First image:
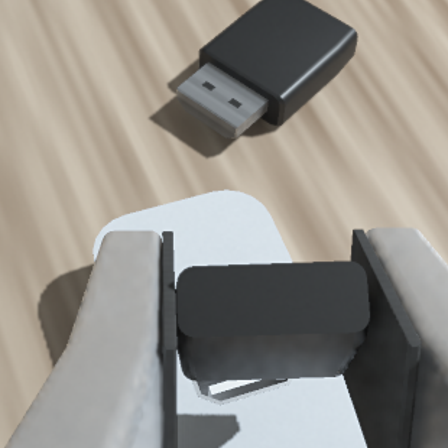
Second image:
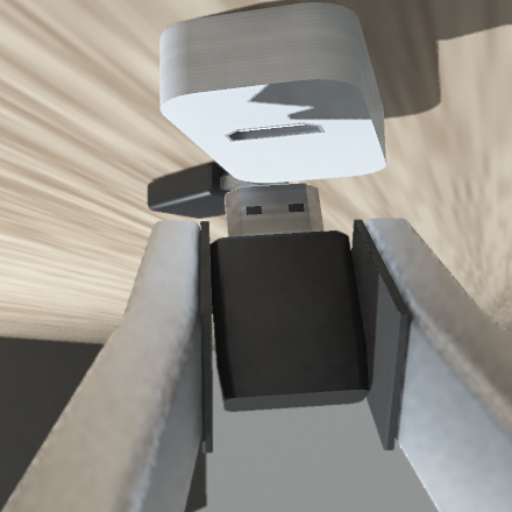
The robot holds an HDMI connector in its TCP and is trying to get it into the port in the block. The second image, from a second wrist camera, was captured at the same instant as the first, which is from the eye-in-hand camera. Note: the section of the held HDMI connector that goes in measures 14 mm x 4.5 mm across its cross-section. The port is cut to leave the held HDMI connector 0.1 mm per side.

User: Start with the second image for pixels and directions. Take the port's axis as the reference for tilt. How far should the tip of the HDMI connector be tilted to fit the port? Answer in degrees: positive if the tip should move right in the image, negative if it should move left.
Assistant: +5°
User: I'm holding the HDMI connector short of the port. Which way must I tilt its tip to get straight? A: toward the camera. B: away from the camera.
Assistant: A
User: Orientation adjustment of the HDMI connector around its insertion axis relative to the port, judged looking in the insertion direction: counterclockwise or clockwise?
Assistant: counterclockwise
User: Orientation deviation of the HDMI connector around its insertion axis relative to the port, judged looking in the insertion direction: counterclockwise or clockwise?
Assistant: clockwise
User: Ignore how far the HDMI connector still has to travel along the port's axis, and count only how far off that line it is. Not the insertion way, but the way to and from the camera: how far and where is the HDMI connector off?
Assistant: 3.3 mm too close to the camera
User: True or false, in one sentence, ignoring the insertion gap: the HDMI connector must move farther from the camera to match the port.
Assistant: True, it must move farther from the camera.
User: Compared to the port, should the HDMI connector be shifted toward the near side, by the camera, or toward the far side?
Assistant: Toward the far side, 3.3 mm.
